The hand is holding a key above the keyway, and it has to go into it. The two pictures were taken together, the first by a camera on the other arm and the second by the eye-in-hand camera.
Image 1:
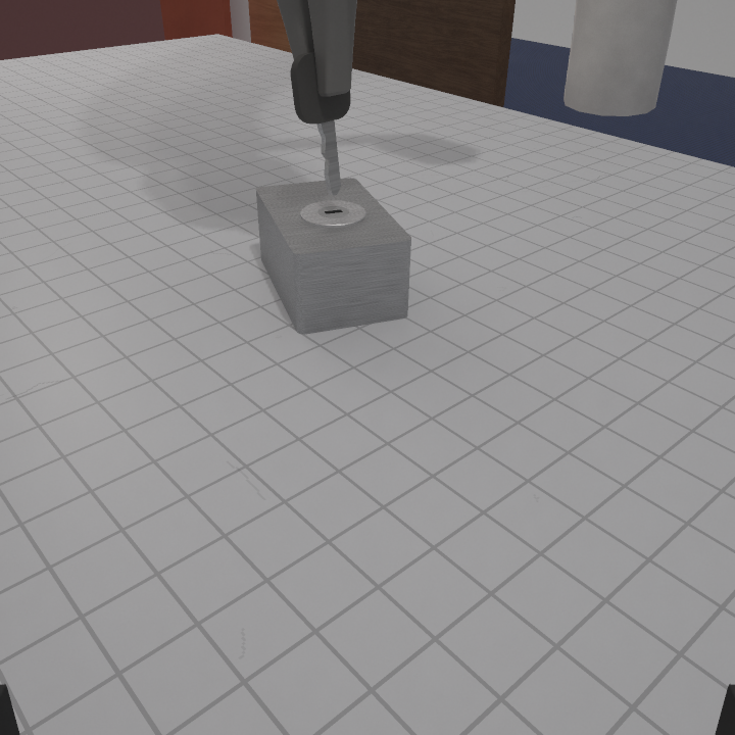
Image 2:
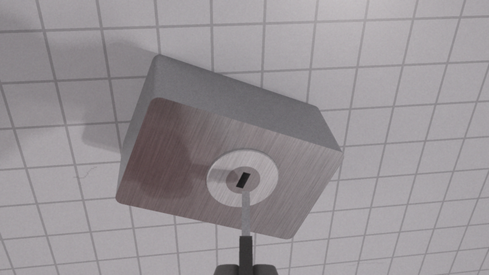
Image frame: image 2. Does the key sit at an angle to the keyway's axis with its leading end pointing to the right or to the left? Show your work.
Leading end at (245, 193)
30 mm back along its center line: (245, 257)
If it were straight, that would be at (259, 256)
The difference has a component of 13.7 px to the left
At about 3.27 px/mm, that's 13.7 / 3.27 = 4.2 mm
Its back end leans asin(4.2 / 30) = 8° that way, so its leading end points to the right
So: Right
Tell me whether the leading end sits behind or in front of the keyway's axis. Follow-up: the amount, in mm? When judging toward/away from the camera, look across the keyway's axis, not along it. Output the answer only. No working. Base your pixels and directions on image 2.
0.0 mm
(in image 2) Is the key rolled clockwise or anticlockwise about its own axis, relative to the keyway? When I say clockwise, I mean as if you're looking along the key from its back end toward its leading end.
Anticlockwise
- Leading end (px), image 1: (333, 194)
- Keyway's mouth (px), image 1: (333, 211)
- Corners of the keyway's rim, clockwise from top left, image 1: (324, 211), (340, 209), (343, 212), (325, 214)
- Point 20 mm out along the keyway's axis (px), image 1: (332, 164)
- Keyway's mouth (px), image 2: (243, 180)
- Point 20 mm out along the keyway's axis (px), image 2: (251, 217)
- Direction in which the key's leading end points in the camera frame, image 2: [0.00, -0.55, 0.83]
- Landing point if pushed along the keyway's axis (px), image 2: (243, 180)
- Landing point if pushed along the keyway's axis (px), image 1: (333, 211)
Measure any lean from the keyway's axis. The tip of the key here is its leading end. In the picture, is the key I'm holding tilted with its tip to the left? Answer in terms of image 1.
No
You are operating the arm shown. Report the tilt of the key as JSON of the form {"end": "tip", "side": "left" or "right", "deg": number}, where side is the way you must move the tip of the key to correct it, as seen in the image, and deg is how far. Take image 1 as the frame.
{"end": "tip", "side": "left", "deg": 5}
